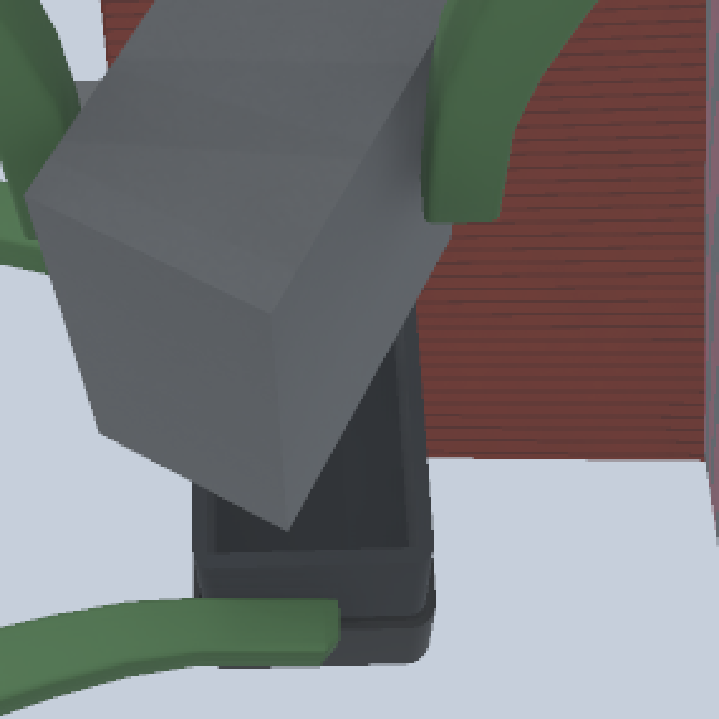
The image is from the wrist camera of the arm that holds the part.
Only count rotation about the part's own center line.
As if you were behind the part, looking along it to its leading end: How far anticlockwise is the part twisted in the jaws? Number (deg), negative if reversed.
-30

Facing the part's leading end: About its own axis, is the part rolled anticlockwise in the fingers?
yes
